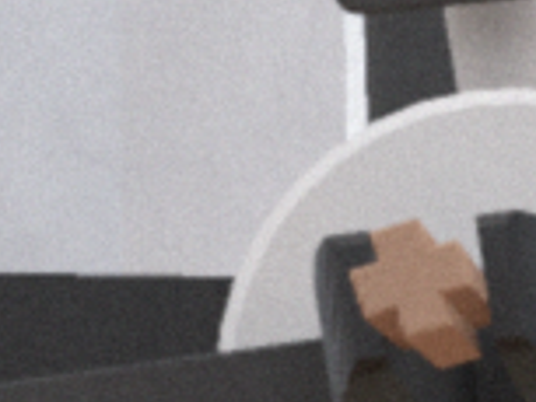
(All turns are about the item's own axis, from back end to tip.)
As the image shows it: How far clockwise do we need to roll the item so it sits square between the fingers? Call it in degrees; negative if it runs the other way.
9
